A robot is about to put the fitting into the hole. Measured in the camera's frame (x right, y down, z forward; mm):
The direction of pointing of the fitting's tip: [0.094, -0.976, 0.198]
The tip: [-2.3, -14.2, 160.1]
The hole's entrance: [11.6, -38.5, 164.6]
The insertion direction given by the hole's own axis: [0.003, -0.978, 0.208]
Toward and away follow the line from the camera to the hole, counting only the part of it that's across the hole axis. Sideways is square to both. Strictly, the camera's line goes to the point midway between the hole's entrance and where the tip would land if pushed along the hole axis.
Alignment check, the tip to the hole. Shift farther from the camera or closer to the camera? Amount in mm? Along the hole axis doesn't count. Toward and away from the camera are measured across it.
0.3 mm closer
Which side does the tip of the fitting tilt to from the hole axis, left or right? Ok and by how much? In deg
5° right
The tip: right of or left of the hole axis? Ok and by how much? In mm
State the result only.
13.8 mm left
